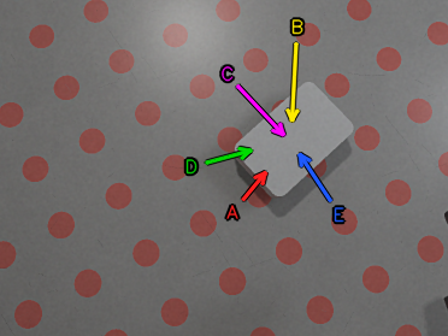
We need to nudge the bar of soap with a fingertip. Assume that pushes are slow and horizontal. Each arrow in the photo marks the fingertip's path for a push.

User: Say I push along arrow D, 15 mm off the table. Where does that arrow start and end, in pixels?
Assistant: From [207, 162] to [250, 150]

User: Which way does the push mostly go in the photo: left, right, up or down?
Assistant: right

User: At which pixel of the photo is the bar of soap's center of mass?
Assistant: [291, 140]

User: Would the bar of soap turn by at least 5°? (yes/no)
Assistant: no
